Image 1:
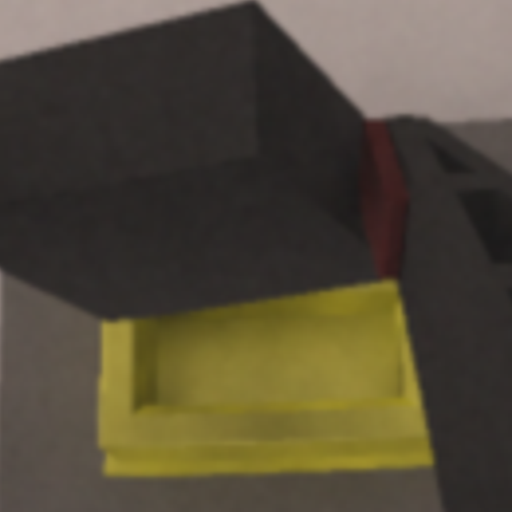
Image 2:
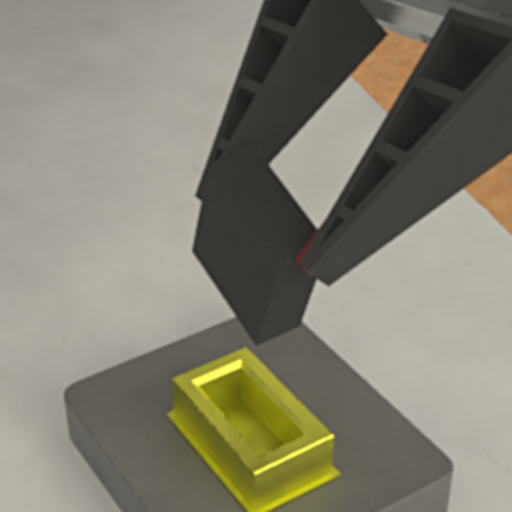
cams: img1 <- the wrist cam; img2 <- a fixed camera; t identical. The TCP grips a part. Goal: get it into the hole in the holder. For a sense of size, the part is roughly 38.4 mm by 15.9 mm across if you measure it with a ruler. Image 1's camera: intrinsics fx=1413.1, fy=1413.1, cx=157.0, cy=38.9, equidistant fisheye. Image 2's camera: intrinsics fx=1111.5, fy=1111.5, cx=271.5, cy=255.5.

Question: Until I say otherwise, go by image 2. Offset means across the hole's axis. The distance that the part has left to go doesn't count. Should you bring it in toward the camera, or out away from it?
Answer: Out away from it
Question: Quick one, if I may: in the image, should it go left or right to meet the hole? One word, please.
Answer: right
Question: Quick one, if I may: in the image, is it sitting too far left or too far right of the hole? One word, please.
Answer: left
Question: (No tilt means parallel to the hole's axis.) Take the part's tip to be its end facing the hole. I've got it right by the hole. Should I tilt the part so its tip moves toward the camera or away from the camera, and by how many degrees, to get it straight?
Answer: Tip toward the camera, 18°
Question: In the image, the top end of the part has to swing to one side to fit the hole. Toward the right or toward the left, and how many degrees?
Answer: Toward the left, 9°
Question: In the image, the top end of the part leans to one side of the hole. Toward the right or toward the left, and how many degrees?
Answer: Toward the right, 9°
